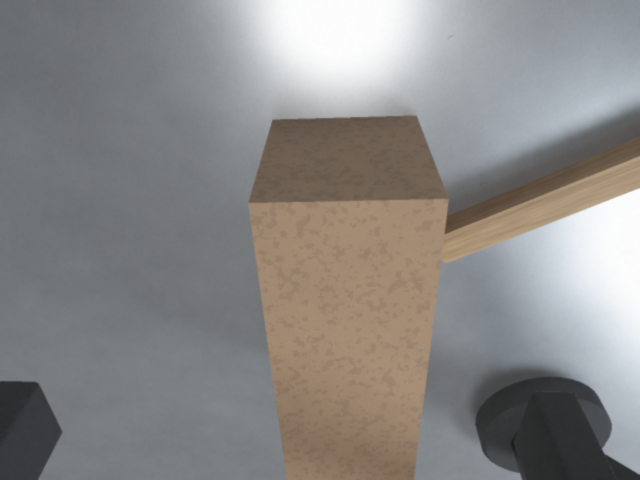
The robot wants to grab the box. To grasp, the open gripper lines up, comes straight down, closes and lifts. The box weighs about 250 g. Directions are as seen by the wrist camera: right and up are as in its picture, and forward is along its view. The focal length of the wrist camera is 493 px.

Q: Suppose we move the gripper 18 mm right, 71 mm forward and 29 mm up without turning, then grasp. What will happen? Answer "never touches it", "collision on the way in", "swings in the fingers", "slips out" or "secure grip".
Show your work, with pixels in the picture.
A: Open fingertips: [205, 265] and [492, 270]
Their height above the table: 86 mm
Way in: clear.
Between the pads: nothing. They close 5 mm short of it.
Answer: never touches it

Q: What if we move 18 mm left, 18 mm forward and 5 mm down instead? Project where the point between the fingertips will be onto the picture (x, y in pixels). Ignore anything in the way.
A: [222, 407]

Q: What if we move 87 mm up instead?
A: [284, 32]
